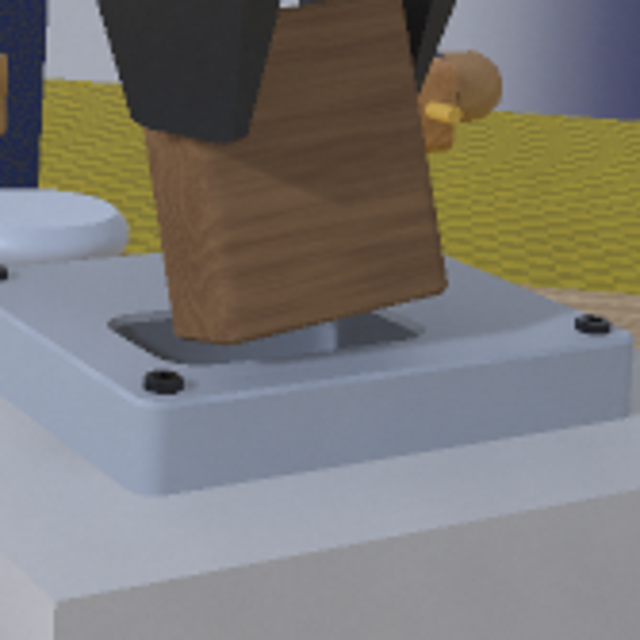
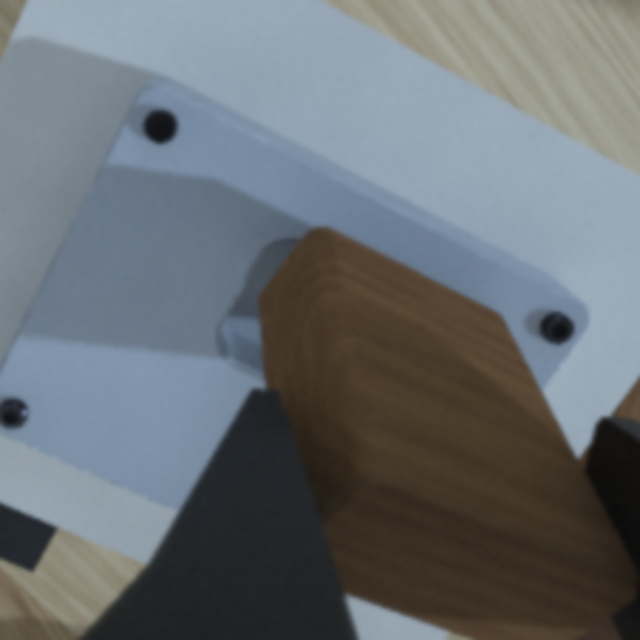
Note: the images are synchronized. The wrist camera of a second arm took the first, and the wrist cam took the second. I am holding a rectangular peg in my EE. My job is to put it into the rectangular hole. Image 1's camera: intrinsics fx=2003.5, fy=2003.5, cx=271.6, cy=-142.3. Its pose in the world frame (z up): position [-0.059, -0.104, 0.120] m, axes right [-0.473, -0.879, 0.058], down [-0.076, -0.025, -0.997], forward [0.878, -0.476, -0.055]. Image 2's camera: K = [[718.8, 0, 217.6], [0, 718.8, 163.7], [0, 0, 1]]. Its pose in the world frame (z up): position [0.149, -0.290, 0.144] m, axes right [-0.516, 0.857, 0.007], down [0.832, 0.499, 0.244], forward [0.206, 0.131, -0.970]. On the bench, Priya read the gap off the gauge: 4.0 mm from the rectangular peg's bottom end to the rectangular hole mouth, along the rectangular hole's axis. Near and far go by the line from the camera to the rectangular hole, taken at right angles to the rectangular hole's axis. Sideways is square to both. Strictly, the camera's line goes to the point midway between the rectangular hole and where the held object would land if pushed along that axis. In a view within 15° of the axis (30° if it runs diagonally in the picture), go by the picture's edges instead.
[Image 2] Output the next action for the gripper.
Tilt the rectangular peg's tail end 6 degrees right and 13 degrees closer to the camera, pivoting on its leading end. Twist it 2 degrees counterclockwise, as seen from its tail end. Move the rectangular peg 6.3 mm left and 6.8 mm farther from the camera. Then push it straight in.
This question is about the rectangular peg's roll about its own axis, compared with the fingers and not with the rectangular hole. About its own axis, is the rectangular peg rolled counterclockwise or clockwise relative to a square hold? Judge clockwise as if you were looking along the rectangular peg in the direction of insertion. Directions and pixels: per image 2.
Clockwise
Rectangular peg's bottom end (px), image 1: (313, 315)
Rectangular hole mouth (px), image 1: (268, 326)
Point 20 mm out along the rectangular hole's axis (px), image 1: (276, 188)
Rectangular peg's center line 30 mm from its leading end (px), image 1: (279, 100)
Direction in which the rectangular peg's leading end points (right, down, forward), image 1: [0.16, 0.98, -0.08]
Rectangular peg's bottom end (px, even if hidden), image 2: (381, 308)
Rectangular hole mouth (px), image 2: (355, 347)
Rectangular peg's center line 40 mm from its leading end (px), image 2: (457, 555)
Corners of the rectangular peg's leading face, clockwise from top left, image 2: (316, 223), (502, 317), (437, 383), (257, 299)
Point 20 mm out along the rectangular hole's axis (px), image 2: (383, 419)
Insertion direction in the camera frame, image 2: [-0.01, -0.24, 0.97]
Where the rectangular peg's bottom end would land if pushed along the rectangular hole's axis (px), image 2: (375, 297)
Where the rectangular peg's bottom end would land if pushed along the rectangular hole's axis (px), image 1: (311, 343)
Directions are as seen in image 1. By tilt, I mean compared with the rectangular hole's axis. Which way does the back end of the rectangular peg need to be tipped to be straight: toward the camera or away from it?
The back end needs to be tipped toward the camera.
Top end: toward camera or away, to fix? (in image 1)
toward
